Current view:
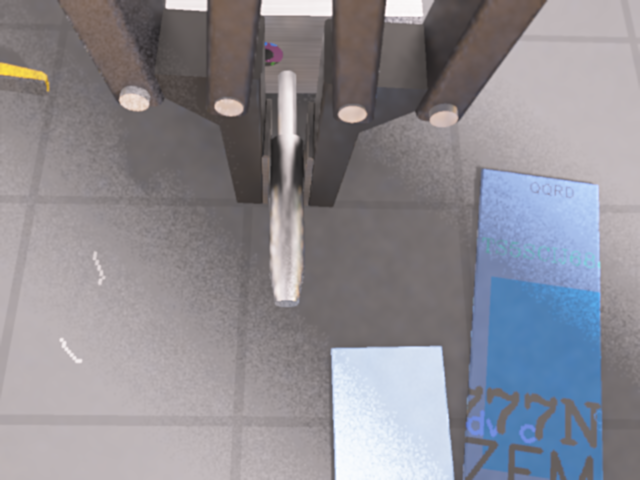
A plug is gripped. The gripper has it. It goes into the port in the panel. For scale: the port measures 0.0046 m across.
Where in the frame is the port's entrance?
(264, 54)
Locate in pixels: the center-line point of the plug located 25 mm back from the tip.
(287, 171)
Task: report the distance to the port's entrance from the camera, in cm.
16.7 cm
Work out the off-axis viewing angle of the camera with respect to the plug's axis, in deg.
53
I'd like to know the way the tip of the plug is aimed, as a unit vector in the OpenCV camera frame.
[-0.02, -0.92, 0.39]
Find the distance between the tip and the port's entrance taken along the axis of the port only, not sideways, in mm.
7
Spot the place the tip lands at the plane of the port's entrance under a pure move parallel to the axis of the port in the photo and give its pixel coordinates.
(287, 49)
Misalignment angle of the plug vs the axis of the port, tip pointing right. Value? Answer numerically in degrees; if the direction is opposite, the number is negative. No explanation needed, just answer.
0
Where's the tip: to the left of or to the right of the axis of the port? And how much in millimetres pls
5 mm right
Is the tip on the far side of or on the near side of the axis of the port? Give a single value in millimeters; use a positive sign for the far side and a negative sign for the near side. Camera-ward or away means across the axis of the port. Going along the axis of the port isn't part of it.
-2
